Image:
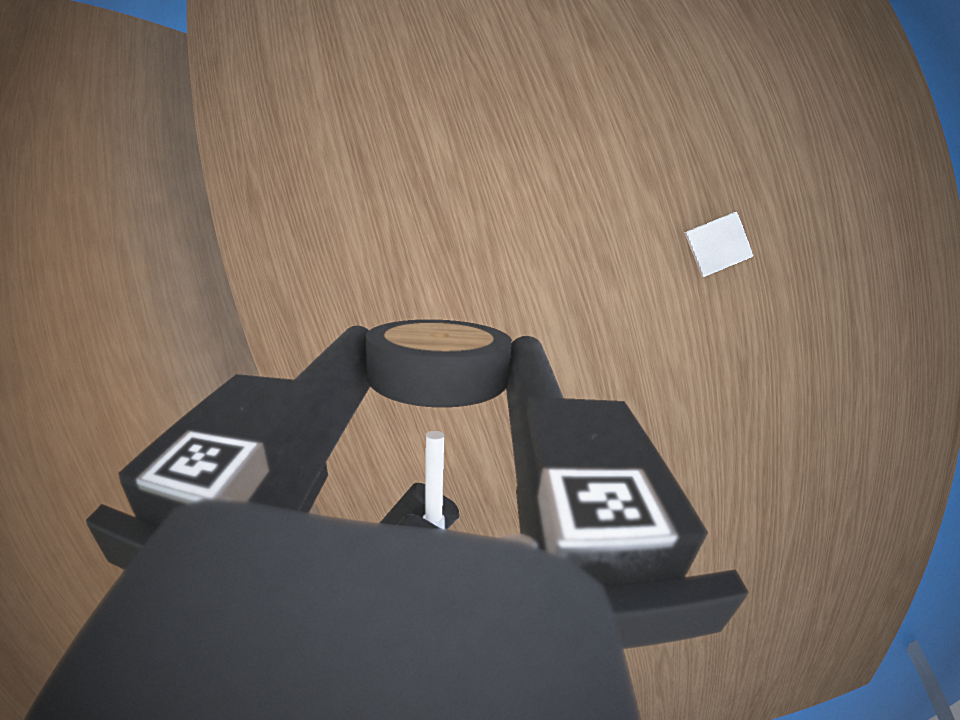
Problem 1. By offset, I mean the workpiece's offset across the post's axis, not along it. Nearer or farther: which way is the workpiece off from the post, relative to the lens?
Farther

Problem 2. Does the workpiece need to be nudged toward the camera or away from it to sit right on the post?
Toward it
